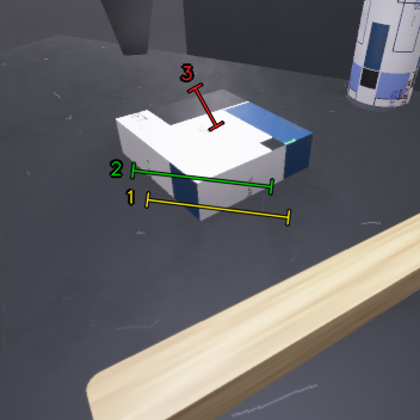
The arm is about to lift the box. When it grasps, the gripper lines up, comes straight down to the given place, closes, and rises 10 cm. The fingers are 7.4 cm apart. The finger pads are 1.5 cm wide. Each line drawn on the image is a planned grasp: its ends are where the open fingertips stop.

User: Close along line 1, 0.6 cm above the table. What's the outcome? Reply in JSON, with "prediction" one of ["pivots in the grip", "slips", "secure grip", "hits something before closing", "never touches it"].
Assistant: {"prediction": "slips"}
